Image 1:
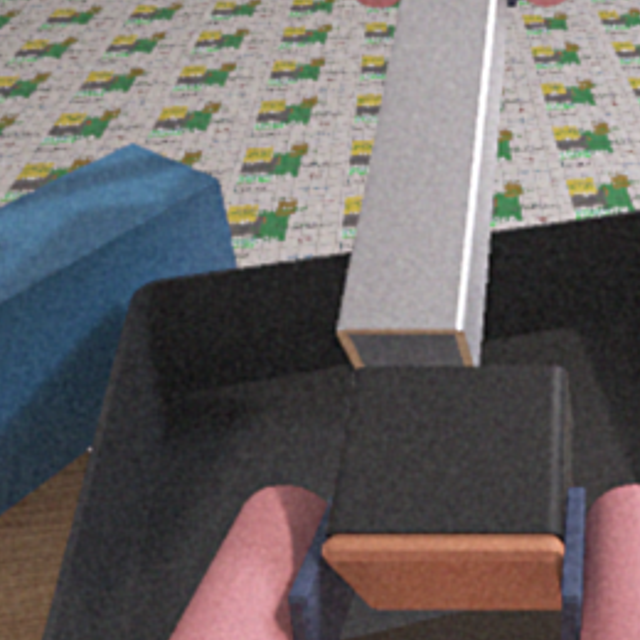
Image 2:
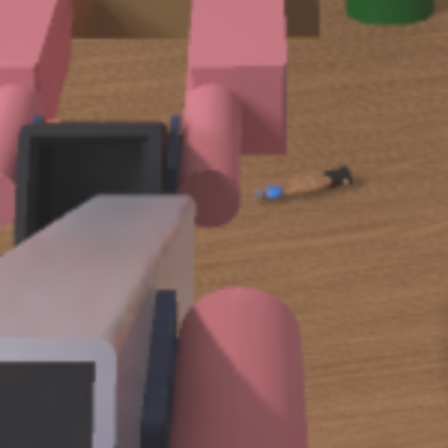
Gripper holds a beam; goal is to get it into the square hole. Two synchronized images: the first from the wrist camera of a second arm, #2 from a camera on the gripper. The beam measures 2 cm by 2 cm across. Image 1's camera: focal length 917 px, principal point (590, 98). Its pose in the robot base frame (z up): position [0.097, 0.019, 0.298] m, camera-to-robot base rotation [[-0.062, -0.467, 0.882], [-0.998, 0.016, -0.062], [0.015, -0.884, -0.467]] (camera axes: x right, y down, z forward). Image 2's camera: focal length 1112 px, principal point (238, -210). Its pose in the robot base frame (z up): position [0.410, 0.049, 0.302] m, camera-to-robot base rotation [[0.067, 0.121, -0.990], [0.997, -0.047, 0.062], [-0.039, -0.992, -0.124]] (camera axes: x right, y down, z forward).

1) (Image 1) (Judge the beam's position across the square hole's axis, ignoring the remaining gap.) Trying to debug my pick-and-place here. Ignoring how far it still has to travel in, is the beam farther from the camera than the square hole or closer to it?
Farther
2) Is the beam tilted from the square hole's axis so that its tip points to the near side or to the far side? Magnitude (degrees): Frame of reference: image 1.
far side, 0.1 degrees
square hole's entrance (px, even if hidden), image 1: (471, 406)
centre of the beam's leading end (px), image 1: (410, 355)
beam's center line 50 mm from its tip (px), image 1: (442, 115)
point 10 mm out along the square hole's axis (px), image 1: (477, 343)
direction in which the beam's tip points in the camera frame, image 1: [0.00, 0.77, -0.64]
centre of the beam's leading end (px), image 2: (141, 252)
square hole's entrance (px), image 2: (87, 199)
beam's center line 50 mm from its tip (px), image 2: (109, 297)
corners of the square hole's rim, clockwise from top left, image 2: (37, 144), (141, 144), (139, 256), (32, 256)
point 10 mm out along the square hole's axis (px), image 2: (80, 204)
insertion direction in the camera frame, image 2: [0.01, 0.27, 0.96]
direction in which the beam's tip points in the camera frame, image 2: [0.01, 0.27, 0.96]
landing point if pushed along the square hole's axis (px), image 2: (147, 244)
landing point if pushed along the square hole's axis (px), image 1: (400, 427)
